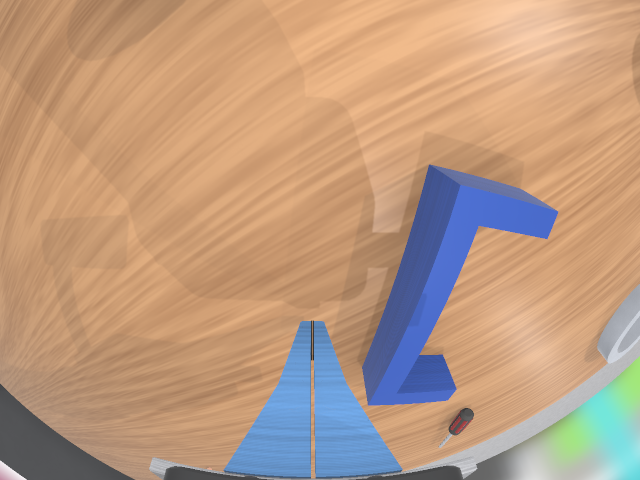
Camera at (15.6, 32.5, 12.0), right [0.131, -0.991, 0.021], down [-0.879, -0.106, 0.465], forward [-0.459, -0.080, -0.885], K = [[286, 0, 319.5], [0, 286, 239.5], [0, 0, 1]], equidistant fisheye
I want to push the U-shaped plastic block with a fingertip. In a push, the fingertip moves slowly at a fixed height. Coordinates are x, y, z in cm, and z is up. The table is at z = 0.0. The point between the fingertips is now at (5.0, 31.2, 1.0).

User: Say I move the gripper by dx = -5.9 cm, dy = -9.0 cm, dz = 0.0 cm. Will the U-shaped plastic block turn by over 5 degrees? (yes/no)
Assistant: yes

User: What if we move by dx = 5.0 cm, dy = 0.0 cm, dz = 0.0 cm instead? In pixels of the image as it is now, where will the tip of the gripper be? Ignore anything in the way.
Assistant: (325, 240)
